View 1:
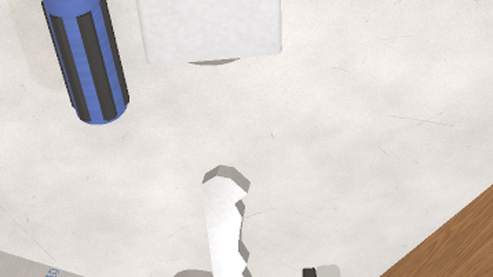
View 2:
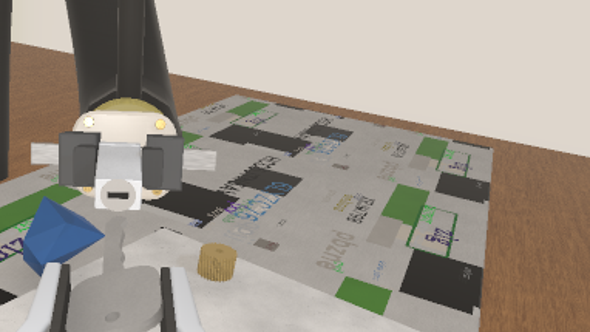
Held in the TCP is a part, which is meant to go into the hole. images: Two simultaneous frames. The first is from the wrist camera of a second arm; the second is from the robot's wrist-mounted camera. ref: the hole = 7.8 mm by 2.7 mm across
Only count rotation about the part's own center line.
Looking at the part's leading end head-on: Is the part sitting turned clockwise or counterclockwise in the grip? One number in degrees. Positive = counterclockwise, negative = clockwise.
-19
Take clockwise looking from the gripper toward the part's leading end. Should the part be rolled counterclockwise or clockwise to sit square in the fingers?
Clockwise
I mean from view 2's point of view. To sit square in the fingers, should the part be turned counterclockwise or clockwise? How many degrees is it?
19 deg clockwise
